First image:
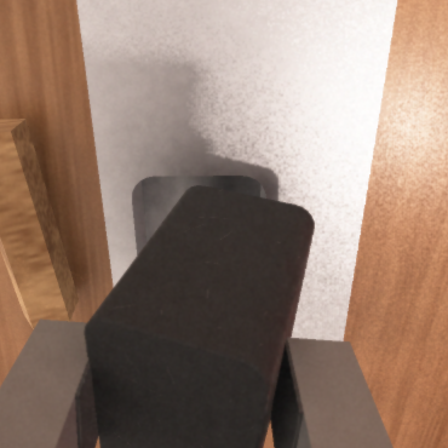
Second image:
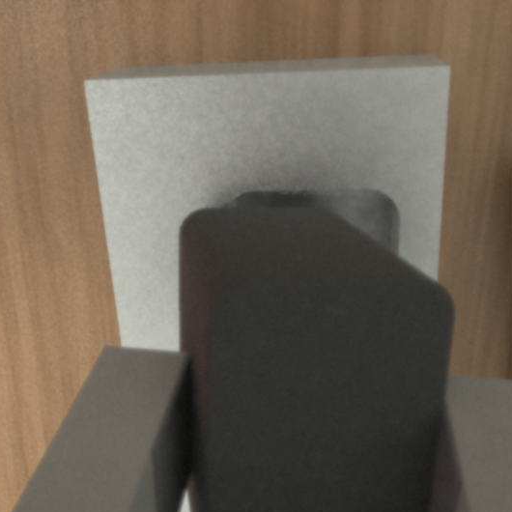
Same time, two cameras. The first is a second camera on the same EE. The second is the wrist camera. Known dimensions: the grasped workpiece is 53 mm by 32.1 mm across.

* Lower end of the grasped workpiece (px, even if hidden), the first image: (238, 281)
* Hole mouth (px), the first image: (200, 269)
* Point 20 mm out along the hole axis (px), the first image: (196, 314)
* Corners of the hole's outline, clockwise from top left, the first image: (129, 176), (267, 175), (258, 347), (145, 345)
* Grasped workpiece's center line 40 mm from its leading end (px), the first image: (185, 404)
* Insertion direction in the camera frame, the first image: [0.05, -0.49, 0.87]
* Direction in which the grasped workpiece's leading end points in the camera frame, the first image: [0.33, -0.55, 0.77]
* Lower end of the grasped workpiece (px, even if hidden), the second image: (259, 337)
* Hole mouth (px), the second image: (312, 319)
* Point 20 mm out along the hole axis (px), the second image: (308, 368)
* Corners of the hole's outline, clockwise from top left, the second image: (222, 191), (401, 188), (392, 431), (238, 427)
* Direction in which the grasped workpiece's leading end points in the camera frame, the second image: [-0.18, -0.29, 0.94]
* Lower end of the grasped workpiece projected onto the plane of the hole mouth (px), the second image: (263, 321)
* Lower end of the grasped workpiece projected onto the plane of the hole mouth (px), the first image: (237, 267)
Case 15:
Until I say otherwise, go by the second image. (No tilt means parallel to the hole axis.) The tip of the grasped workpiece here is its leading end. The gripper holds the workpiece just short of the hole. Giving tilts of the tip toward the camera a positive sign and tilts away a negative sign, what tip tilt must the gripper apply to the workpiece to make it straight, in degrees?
+8°
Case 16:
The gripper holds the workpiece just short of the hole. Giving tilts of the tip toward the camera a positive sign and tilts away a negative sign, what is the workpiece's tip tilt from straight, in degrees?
-8°
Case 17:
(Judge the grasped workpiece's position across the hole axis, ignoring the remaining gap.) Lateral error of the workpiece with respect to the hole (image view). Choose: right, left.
Left
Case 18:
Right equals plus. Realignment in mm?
10.1 mm
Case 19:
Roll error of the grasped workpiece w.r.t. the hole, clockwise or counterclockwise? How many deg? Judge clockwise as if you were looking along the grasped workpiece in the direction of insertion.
Clockwise, 5°
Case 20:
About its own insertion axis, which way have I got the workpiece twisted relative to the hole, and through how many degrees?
Clockwise, through 5 degrees.
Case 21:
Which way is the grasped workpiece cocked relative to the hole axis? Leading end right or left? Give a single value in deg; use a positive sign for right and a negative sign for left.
-16
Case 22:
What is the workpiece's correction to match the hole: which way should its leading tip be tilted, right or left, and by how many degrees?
Right, 16 degrees
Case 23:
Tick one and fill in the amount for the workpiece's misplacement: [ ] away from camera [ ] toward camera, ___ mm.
Away from camera, 2.4 mm
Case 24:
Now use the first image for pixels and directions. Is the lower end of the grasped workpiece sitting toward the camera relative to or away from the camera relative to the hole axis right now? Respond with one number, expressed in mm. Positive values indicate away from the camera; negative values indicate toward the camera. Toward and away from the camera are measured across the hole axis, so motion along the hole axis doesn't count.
-0.8
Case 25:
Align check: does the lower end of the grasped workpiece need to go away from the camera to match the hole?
Yes
